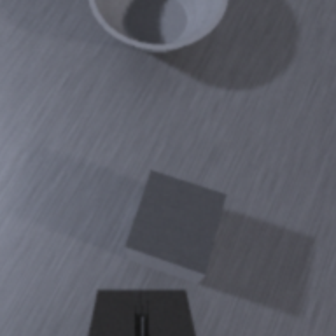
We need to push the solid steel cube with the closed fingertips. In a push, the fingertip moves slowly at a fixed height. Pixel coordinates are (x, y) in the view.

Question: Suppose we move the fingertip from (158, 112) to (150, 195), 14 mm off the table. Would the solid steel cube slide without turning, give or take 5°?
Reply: No
